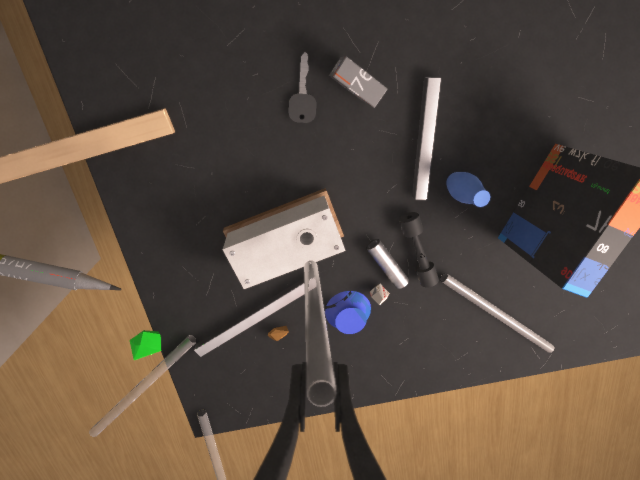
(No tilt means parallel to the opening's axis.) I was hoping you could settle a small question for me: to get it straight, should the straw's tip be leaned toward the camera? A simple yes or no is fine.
Yes

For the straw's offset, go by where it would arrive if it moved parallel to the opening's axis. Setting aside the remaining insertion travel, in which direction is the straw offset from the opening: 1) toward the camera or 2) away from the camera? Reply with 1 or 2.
2

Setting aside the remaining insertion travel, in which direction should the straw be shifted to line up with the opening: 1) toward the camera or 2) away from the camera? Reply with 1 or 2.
1
